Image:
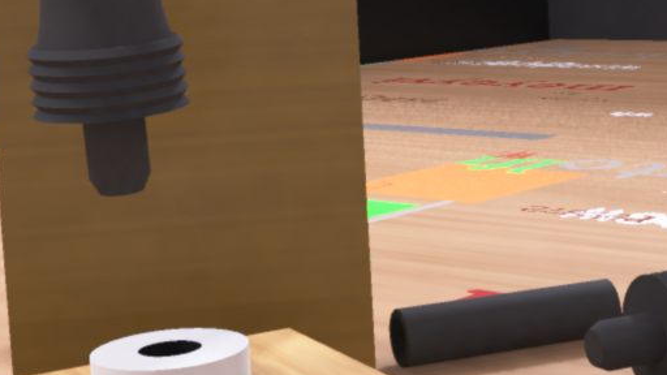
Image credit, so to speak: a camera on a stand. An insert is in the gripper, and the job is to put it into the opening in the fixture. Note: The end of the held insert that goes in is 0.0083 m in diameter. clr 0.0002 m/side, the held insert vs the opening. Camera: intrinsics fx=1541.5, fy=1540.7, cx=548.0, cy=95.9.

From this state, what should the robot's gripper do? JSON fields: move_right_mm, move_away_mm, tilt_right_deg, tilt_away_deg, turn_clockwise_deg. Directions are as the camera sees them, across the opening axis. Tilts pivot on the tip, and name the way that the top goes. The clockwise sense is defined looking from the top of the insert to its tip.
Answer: {"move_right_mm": 5.0, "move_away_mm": -3.2, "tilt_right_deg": 2, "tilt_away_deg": 4, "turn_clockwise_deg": 0}

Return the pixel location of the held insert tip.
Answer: (121, 190)

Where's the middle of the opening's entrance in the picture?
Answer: (169, 348)

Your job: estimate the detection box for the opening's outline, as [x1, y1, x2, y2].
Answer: [137, 340, 202, 357]

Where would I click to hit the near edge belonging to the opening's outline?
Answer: (170, 356)

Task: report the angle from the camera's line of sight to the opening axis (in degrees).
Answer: 76°

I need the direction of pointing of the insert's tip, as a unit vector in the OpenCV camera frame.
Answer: [0.06, 0.98, 0.18]

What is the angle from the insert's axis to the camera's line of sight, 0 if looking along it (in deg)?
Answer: 78°

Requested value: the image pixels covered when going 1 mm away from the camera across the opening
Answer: 1.8

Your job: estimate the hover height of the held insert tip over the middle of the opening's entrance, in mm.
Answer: 22.0 mm

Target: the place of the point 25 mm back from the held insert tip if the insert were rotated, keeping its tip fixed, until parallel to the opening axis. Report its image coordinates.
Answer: (109, 9)

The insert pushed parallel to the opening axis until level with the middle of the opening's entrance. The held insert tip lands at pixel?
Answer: (132, 346)
